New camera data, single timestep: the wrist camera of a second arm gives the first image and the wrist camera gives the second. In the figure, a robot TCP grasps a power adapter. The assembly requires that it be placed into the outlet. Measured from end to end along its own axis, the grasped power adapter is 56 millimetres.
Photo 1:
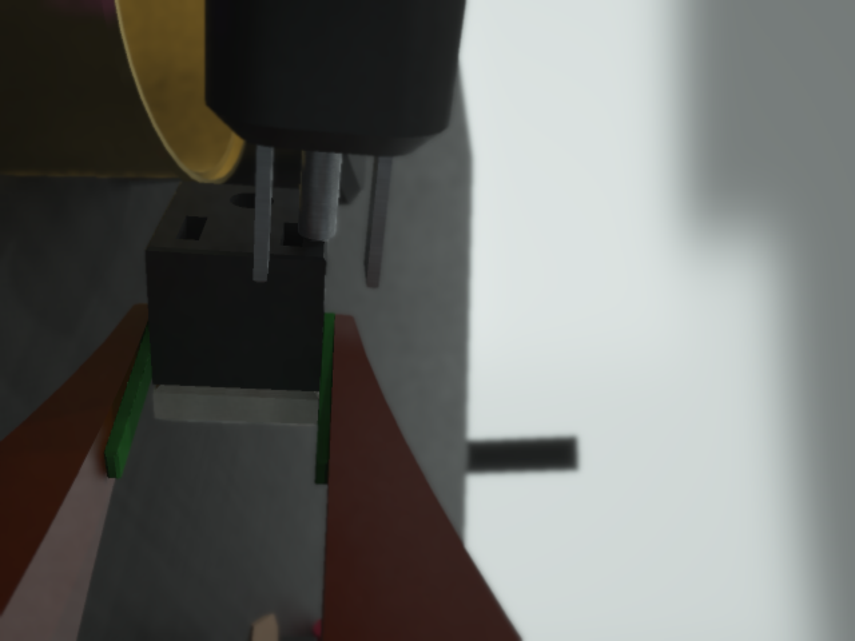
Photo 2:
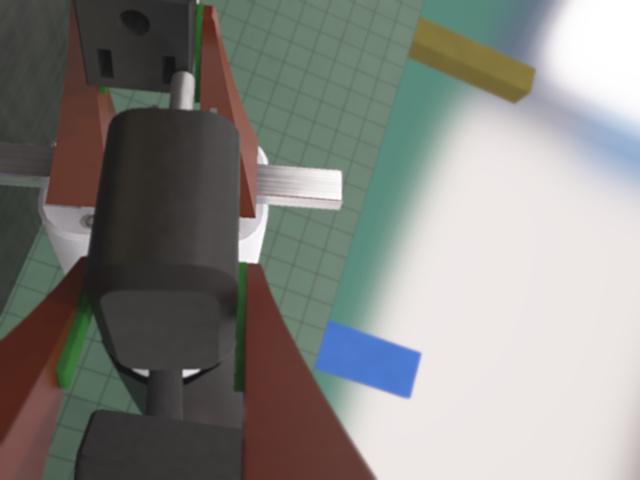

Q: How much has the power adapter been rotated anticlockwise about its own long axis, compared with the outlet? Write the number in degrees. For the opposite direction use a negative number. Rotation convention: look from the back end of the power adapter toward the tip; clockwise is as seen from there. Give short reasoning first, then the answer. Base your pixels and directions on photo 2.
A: Across its tip, its midline runs from (151, 96) to (217, 100)
Matched to the outlet, that would run from (150, 95) to (217, 101)
So it's rolled about 2° anticlockwise
So: 2

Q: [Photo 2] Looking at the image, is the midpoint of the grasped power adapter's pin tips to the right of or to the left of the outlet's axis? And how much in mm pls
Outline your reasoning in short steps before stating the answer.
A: Tip at (184, 98), outlet at (135, 47)
Gap along the axis ≈ 0.4 mm
Pushed straight in, it lands at (184, 97)
Its miss has a component of 55.3 px to the right
Scale that way ≈ 4.96 px/mm
Offset = 55.3 / 4.96 = 11.1 mm
So: 11.1 mm right

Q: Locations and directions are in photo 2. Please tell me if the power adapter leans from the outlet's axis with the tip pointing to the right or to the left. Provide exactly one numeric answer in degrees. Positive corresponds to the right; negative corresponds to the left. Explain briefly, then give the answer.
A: Tip at (184, 98)
50 mm back along its center line: (168, 302)
If it were straight, that would be at (162, 300)
The difference has a component of 6.4 px to the right
At about 5.83 px/mm, that's 6.4 / 5.83 = 1.1 mm
Its back end leans asin(1.1 / 50) = 1° that way, so its tip points to the left
So: -1

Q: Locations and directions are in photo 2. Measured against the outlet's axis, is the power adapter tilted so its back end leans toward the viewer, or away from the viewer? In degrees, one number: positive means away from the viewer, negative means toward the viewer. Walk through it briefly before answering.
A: If it were straight, the power adapter would be seen about 44° from end-on
It's seen about 45° from end-on
Its back end leans 45 - 44 = 1° away from the viewer, so its tip points toward the viewer
So: 1

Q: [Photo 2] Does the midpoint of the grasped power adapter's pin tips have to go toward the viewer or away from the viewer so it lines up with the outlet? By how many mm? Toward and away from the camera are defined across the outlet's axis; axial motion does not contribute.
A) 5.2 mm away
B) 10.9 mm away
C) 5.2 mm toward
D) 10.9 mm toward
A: D

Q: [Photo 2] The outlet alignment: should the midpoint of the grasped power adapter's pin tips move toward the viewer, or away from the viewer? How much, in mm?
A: 10.9 mm toward

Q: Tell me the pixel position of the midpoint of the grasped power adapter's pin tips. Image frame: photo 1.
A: (316, 255)

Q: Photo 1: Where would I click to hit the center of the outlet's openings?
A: (247, 216)

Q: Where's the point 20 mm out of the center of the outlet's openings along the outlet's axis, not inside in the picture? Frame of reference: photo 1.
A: (247, 63)

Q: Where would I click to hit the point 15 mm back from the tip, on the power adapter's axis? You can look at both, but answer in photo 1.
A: (324, 136)

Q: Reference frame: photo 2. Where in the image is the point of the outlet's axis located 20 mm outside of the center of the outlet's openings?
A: (122, 119)

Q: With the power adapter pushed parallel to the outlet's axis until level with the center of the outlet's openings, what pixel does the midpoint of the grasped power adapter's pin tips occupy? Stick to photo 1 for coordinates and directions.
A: (316, 258)

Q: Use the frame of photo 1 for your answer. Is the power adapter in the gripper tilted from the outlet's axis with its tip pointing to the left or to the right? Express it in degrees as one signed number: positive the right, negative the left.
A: -1

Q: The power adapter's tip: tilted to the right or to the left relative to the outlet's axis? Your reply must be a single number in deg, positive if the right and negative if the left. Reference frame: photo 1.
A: -1

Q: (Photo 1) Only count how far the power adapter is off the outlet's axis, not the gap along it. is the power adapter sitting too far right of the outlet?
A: yes

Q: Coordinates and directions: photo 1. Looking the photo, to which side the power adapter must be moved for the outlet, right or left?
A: Left
